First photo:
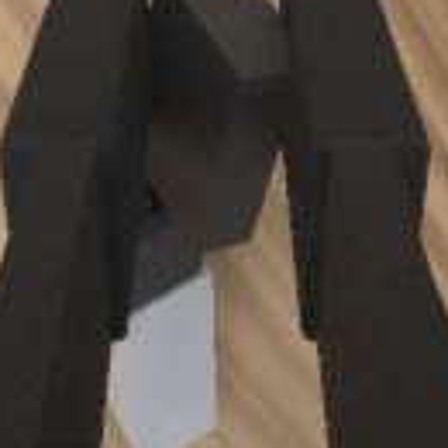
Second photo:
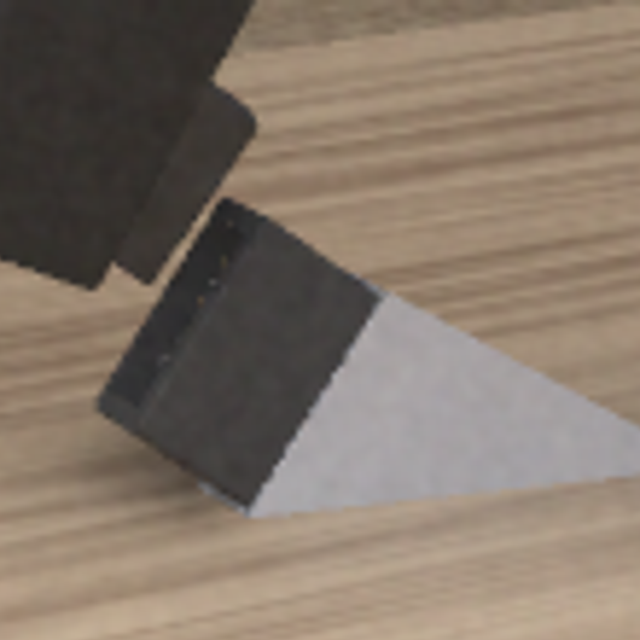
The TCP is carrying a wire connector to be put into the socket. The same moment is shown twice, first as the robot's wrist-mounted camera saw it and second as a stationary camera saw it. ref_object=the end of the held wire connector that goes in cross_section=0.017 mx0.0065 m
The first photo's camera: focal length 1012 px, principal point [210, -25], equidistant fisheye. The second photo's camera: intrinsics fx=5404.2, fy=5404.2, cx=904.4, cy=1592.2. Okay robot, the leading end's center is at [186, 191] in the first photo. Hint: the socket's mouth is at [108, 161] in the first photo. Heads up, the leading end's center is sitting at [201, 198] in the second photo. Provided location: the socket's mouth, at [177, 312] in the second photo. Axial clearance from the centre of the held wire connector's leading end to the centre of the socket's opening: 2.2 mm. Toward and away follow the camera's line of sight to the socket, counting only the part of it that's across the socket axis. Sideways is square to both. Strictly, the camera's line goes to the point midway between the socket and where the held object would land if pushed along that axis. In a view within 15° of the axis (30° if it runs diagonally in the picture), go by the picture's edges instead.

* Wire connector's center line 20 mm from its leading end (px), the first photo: [221, 42]
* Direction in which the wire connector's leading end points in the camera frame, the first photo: [-0.18, 0.82, 0.55]
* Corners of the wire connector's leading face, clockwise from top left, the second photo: [252, 109], [261, 126], [150, 288], [143, 269]
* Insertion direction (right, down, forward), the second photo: [0.71, 0.40, 0.59]
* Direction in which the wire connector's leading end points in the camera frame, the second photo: [0.77, 0.45, 0.45]
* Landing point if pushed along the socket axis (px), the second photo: [221, 212]
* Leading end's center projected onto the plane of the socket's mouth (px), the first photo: [185, 203]
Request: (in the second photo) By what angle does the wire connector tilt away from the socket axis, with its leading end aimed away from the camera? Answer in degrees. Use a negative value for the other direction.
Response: -9.3
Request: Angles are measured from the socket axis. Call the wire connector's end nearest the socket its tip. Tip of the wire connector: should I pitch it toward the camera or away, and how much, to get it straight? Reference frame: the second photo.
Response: Away, 9.3°
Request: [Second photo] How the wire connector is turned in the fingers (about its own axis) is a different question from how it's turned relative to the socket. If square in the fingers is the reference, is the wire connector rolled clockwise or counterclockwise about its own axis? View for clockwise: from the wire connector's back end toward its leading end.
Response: Counterclockwise
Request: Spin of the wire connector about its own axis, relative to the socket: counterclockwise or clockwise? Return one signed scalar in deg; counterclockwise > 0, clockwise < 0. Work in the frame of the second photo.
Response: -11.4
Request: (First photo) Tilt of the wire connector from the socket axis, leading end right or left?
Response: Left
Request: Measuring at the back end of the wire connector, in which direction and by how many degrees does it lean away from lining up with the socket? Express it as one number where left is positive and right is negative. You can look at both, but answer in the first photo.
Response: -7.7°
